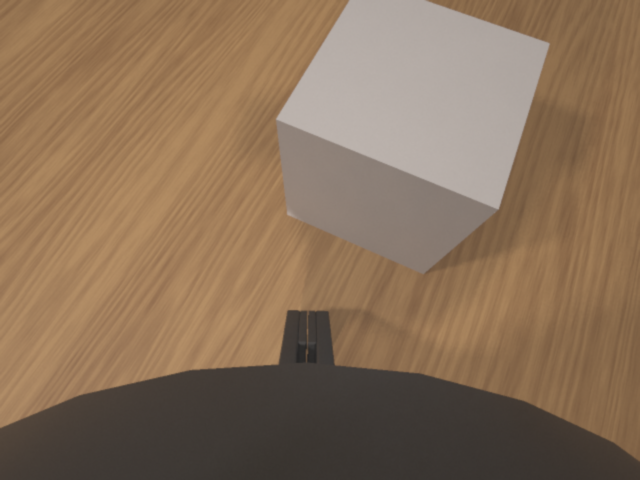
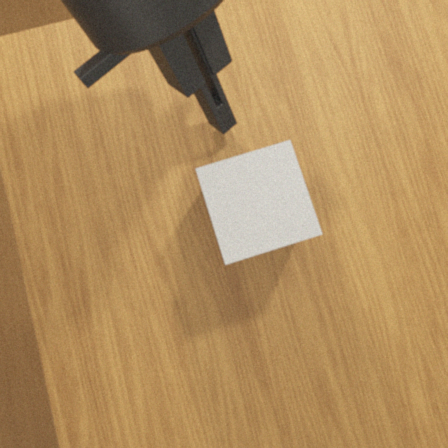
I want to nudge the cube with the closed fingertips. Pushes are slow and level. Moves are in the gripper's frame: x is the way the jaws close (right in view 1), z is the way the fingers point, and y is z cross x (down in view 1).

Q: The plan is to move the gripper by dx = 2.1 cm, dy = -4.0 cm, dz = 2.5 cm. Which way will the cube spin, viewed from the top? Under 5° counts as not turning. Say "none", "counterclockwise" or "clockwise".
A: none
